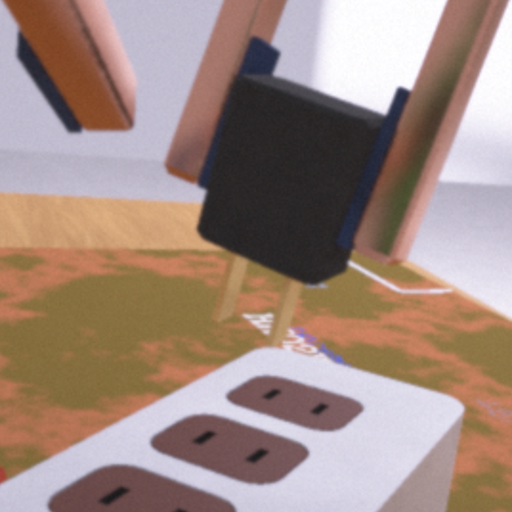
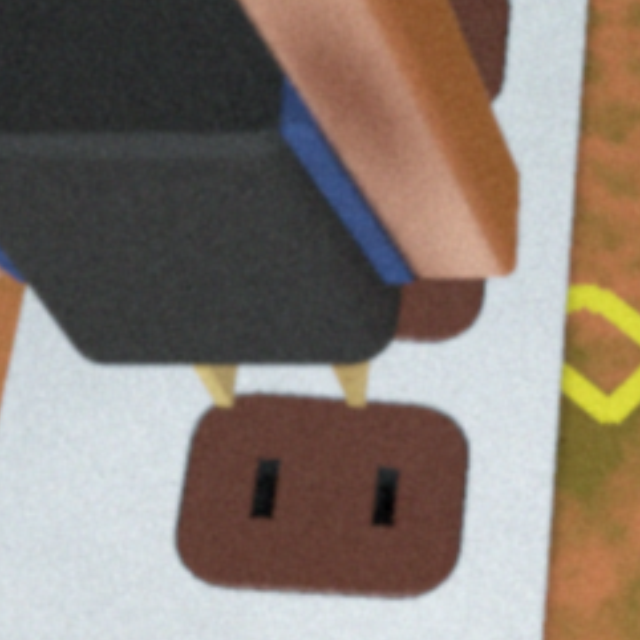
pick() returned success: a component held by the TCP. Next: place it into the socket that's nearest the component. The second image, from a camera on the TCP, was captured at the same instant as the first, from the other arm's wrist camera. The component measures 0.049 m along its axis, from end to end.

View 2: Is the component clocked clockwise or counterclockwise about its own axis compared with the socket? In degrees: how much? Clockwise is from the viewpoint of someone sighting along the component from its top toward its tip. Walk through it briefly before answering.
Across its tip, its midline runs from [222, 379] to [369, 379]
Matched to the socket, that would run from [222, 379] to [369, 379]
So it's rolled about 0°
Final answer: 0°
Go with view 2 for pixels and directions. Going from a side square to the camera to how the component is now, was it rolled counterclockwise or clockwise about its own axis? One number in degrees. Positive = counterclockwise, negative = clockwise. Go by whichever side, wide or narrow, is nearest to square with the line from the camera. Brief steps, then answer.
Across its tip, its midline runs from [222, 379] to [369, 379]
Square to the camera, that would run from [227, 412] to [363, 347]
So it's rolled about 30° clockwise
Final answer: -30
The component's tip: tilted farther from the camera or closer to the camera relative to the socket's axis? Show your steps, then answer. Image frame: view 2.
Tip at [296, 379]
30 mm back along its center line: [199, 199]
If it were straight, that would be at [260, 204]
The difference has a component of 15.7 px farther from the camera
At about 10.28 px/mm, that's 15.7 / 10.28 = 1.5 mm
Its top leans asin(1.5 / 30) = 3° that way, so its tip points closer to the camera
Final answer: closer
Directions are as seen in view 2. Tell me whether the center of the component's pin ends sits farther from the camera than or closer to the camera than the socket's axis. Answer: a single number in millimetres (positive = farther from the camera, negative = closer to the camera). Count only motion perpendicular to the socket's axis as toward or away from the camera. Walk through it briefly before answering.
View 2: tip at [296, 379], socket at [325, 492]
View 1: tip at [247, 331], socket at [230, 446]
Let g be the gap along the axis, d the offset away from view 2's camera, and s the offset to the right in view 2
s ≈ -0.7 mm
In view 2 it looks 11.2 mm out along the axis: 0.43 g + 0.9 d = 11.2
In view 1 it looks 22.8 mm out along the axis: 0.9 g - 0.42 d + 0.08 s = 22.8
Solving: g = 25.5 mm, d = 0.3 mm
Final answer: 0.3
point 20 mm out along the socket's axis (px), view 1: [241, 356]
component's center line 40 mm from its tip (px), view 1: [302, 142]
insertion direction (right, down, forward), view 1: [-0.13, 0.96, 0.23]
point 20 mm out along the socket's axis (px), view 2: [309, 406]
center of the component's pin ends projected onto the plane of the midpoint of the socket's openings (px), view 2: [318, 491]
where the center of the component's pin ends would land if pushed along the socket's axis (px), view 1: [233, 447]
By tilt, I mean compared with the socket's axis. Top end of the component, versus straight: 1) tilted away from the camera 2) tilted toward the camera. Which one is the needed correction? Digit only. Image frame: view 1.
1
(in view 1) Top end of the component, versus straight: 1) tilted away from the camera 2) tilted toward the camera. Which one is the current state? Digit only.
2
